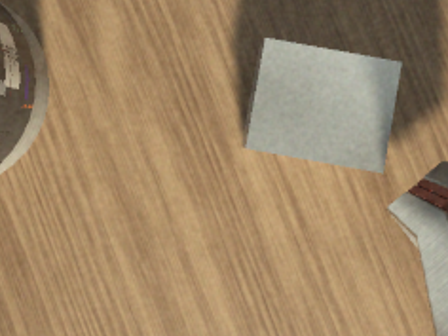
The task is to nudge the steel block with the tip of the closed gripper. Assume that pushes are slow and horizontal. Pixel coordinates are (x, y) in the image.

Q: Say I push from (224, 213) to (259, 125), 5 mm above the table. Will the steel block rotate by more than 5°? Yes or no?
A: Yes
